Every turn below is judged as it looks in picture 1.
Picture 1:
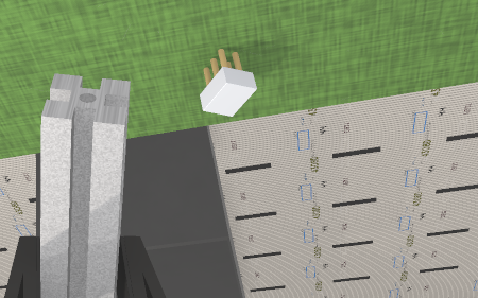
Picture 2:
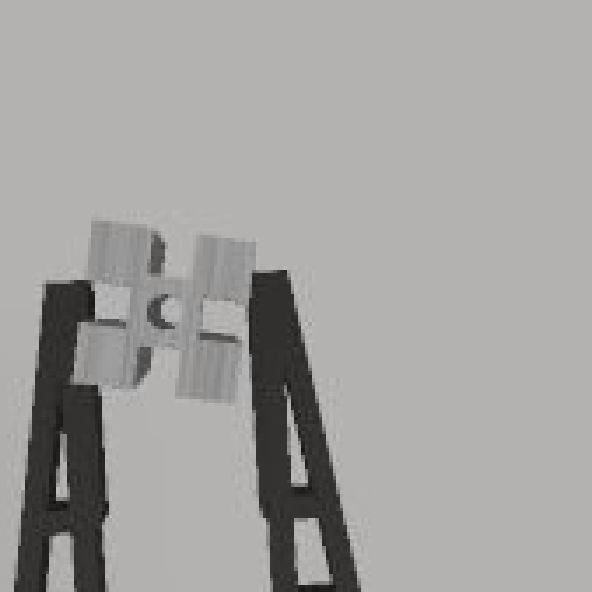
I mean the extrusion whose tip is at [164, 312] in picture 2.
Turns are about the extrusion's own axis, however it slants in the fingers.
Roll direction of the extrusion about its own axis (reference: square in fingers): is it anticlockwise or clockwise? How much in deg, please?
Clockwise, 11°

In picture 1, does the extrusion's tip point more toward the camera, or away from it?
Toward

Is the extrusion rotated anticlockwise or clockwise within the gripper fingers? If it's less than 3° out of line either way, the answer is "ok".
Clockwise
